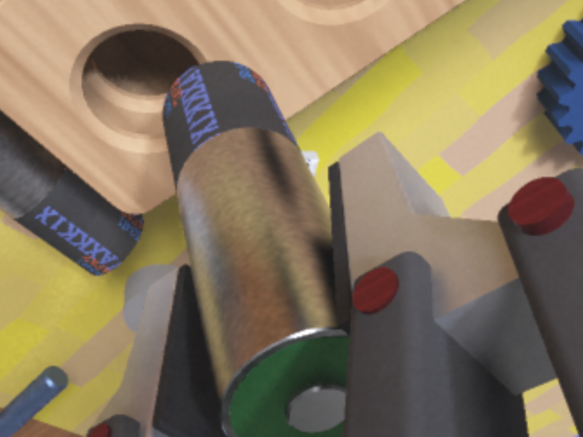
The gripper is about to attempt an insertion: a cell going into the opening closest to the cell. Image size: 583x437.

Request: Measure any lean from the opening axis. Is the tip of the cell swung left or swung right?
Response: It's swung left.
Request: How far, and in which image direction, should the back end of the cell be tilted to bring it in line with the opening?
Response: 5° to the left
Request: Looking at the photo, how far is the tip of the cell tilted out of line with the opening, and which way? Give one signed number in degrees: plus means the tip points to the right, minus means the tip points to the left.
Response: -5°
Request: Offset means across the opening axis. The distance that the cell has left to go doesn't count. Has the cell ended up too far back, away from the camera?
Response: Yes
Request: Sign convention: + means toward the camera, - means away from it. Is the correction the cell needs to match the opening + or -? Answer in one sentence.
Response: The correction is +.
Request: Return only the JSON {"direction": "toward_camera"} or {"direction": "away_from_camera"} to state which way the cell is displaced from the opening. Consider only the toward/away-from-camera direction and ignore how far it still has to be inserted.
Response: {"direction": "away_from_camera"}
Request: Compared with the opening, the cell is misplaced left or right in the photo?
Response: Right
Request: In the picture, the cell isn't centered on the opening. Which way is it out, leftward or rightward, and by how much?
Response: Rightward, 13.8 mm
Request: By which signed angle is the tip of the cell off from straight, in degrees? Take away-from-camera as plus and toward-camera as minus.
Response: +5°
